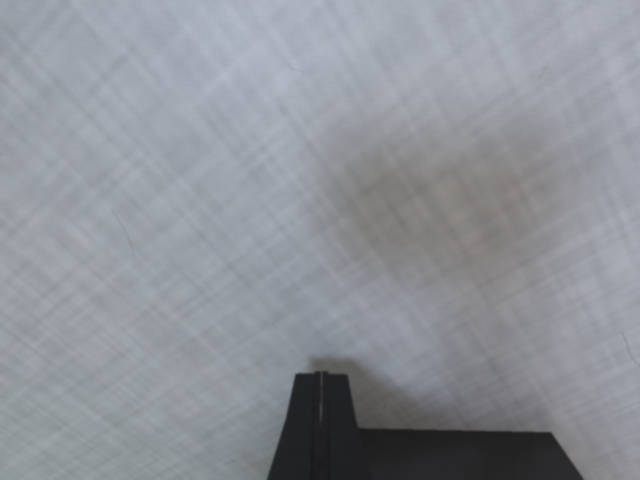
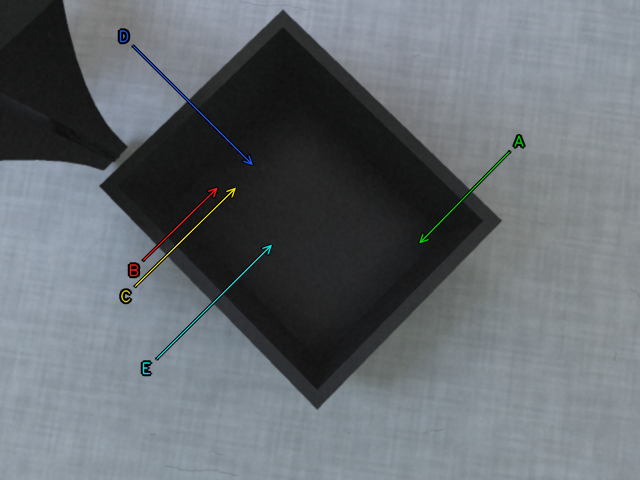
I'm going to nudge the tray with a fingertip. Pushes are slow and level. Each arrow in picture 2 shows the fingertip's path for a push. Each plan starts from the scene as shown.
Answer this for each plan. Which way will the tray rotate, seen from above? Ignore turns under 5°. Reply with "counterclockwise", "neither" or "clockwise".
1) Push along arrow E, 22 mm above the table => neither
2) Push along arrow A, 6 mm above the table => clockwise
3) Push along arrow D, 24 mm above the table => neither
